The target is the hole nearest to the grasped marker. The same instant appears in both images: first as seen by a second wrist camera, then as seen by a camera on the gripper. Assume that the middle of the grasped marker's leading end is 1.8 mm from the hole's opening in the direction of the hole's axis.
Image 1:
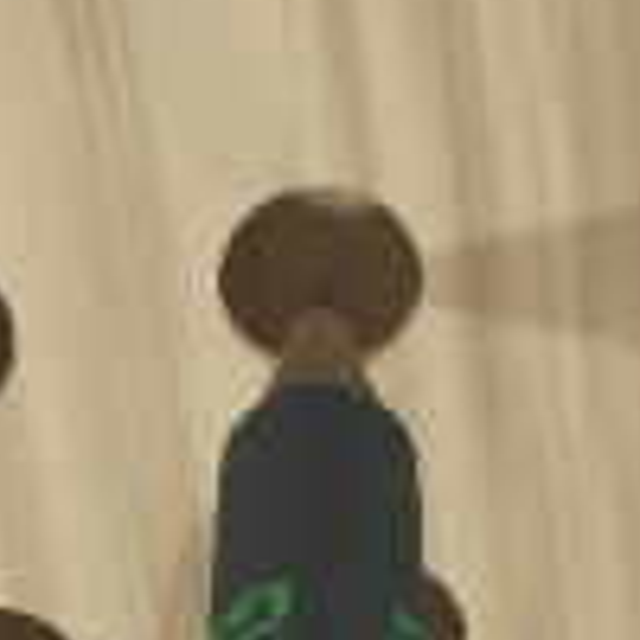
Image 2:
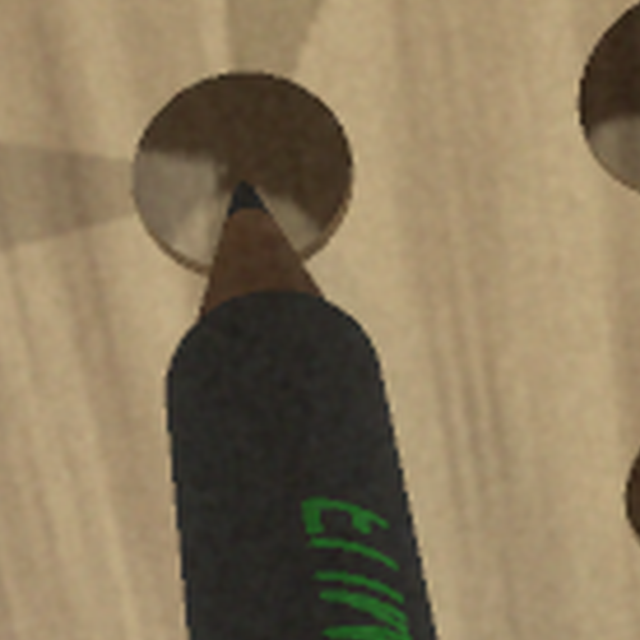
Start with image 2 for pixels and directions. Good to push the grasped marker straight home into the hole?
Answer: Yes. It's lined up and straight, so slide it straight in.
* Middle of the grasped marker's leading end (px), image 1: [321, 292]
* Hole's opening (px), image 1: [320, 283]
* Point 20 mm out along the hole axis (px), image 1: [319, 397]
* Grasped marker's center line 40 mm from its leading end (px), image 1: [318, 540]
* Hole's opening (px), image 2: [243, 178]
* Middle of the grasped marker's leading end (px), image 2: [243, 190]
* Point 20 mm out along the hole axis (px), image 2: [261, 302]
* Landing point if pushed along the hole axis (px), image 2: [241, 180]
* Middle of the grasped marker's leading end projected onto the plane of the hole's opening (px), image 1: [321, 282]
